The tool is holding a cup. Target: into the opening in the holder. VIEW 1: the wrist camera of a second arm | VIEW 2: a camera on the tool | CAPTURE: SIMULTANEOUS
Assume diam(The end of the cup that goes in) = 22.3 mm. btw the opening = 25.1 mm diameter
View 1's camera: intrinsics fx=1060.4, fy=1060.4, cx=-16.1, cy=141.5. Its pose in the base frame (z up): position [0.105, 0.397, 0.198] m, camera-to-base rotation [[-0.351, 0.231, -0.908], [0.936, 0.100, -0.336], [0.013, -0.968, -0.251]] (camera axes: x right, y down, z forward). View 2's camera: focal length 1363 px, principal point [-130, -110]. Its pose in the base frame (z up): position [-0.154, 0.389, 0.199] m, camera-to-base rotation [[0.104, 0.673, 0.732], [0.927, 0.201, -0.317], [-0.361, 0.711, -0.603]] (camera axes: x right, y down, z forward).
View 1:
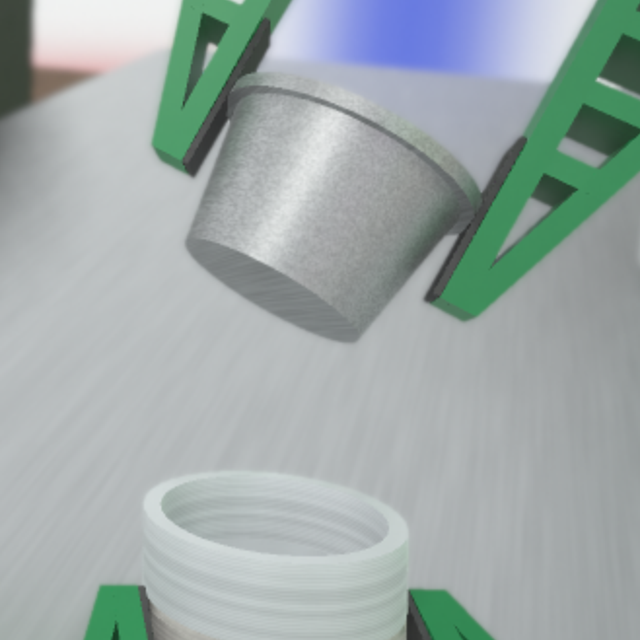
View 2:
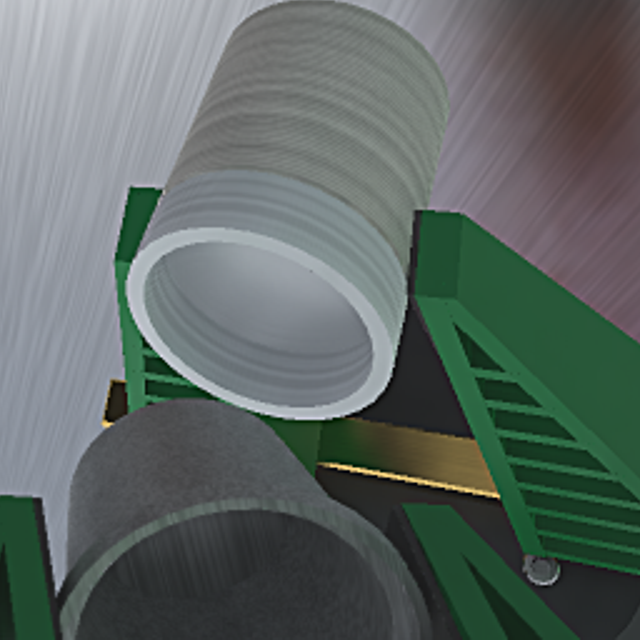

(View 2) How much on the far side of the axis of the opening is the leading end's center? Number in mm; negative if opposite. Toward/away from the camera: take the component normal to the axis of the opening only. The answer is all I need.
-2.7
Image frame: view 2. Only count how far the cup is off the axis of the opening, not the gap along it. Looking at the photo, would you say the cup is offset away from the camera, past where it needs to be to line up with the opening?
No
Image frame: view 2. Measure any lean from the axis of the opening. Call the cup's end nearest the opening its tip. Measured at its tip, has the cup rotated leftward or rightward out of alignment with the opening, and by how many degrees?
Leftward, 24°
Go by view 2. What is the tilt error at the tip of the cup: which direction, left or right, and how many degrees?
Left, 24°
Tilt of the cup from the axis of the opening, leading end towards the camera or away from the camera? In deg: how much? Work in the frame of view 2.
away, 26°
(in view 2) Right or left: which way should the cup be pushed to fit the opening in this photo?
It should be pushed to the right.
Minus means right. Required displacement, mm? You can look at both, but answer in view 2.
-1.2 mm
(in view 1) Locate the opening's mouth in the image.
[271, 512]
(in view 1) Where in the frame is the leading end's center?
[268, 290]
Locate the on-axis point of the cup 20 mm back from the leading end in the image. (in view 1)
[349, 150]
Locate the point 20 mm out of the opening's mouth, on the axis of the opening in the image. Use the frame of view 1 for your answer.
[274, 337]
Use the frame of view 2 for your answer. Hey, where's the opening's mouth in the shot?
[254, 326]
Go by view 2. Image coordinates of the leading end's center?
[183, 500]
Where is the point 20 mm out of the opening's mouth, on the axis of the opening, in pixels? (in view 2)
[204, 478]
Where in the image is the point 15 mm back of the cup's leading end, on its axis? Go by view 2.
[224, 618]
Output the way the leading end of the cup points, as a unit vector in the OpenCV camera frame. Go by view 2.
[-0.01, -0.23, 0.97]
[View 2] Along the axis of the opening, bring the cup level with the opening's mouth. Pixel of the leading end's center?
[248, 307]
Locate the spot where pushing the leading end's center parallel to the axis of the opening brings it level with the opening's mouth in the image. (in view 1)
[264, 503]
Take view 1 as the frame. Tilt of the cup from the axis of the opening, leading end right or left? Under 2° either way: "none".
left
